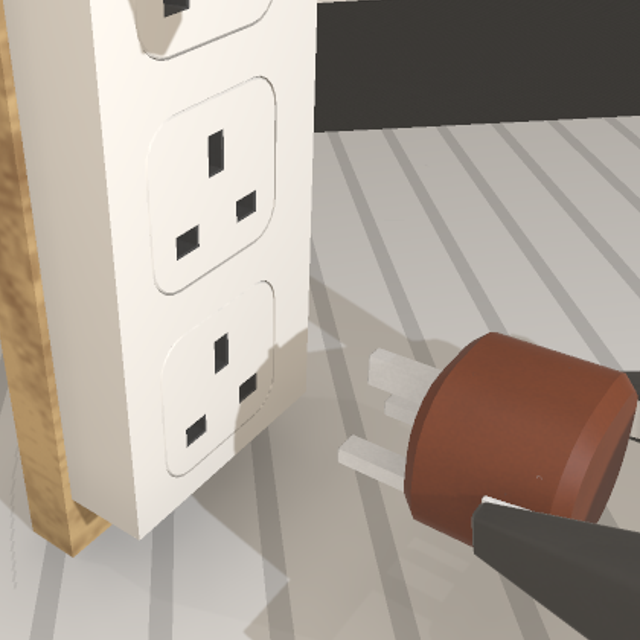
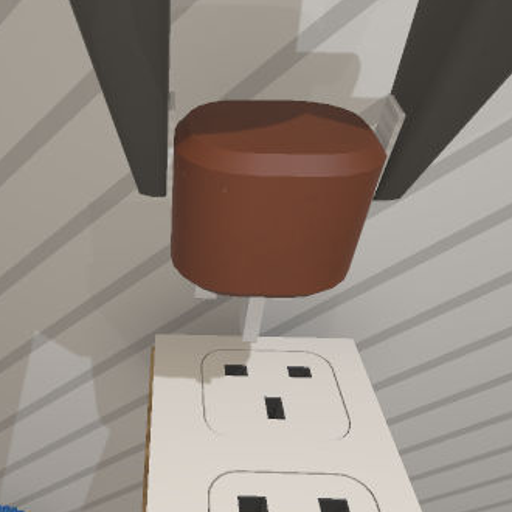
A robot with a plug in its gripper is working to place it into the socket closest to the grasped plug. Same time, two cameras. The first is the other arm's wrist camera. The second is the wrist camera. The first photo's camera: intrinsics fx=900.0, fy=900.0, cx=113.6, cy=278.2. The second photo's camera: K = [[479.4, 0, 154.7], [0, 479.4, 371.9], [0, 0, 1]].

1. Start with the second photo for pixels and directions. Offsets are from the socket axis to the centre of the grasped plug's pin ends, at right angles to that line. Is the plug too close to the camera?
Yes.
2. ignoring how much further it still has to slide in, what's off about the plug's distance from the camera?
it's too close
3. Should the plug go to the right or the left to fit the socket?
It should go to the right.
